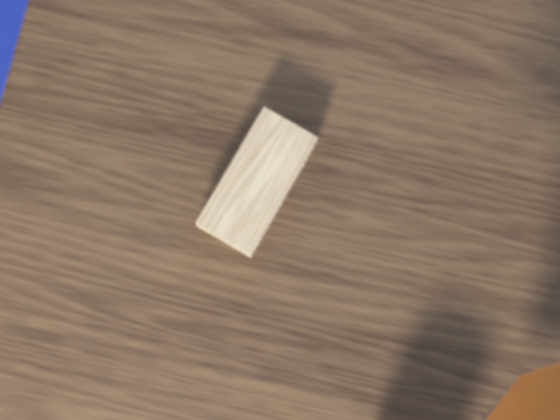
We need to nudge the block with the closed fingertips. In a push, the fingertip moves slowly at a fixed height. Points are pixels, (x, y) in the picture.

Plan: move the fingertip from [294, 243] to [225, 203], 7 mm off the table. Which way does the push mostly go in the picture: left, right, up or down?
left

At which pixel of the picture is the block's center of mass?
[257, 182]

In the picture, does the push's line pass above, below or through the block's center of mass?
Below it

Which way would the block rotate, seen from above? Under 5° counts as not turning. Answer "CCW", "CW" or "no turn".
CW
